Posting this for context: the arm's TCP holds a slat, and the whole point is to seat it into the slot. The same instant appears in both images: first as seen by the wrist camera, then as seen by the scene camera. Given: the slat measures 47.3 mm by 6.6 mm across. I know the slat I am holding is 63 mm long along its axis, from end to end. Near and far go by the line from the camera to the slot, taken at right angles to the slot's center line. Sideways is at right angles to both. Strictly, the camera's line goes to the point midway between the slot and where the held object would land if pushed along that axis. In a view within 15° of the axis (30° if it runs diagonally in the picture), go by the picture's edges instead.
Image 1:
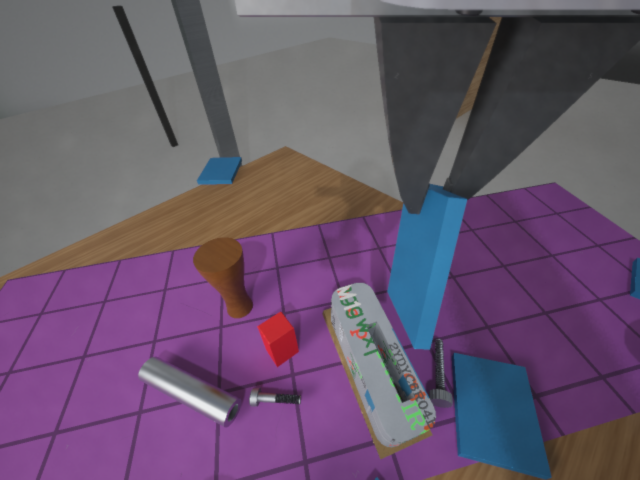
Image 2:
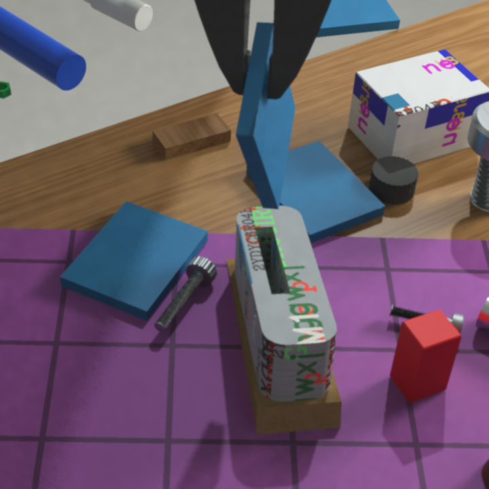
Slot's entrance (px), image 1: (388, 358)
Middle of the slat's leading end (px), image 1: (405, 316)
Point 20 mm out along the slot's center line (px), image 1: (394, 347)
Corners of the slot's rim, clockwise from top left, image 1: (365, 325), (377, 321), (414, 397), (402, 403)
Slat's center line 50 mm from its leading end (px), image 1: (426, 216)
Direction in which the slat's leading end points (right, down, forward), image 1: [-0.10, 0.95, 0.31]
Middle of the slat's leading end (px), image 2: (279, 157)
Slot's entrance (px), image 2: (272, 259)
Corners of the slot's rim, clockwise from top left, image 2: (254, 227), (272, 226), (290, 293), (271, 294)
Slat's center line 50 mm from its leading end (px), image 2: (260, 95)
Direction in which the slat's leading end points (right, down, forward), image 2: [0.17, 0.38, 0.91]
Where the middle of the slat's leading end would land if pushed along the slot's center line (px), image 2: (272, 262)
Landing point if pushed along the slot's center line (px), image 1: (386, 355)
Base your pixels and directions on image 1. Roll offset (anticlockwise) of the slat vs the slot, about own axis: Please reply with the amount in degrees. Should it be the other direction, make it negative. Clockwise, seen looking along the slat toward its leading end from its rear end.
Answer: -20
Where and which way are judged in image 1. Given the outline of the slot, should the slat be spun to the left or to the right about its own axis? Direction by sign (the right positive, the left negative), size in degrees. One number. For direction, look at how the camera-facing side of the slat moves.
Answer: 20
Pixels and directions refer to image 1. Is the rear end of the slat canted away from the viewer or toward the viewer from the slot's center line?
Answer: Away
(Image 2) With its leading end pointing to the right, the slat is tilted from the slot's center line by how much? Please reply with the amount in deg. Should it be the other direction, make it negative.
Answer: 10
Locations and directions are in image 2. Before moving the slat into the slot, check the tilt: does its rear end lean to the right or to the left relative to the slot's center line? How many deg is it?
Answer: Left, 10°
